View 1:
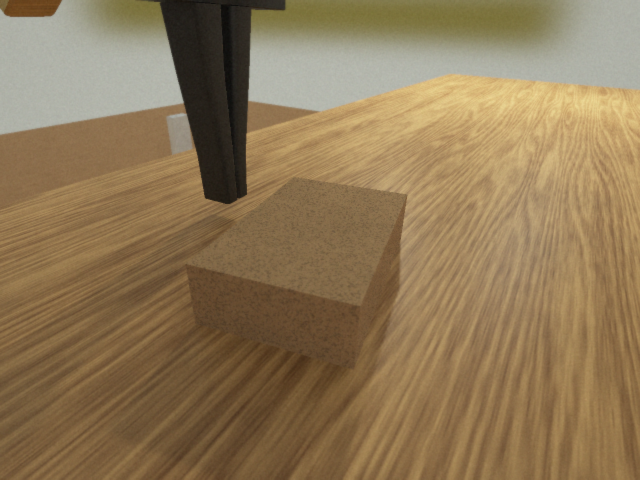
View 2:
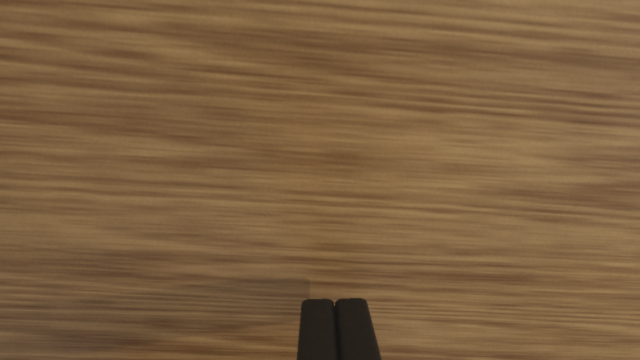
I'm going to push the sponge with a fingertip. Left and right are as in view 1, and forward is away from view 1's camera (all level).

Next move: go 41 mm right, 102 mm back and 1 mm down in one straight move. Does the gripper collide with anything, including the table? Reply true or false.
true
